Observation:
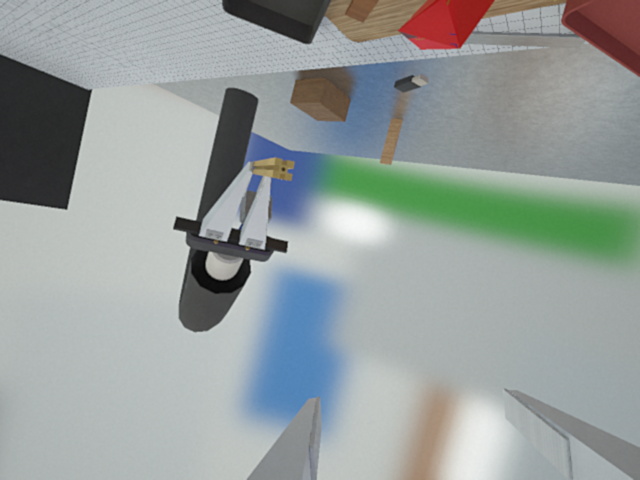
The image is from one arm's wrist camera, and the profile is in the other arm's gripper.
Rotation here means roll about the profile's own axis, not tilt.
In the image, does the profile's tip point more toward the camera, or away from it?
Toward
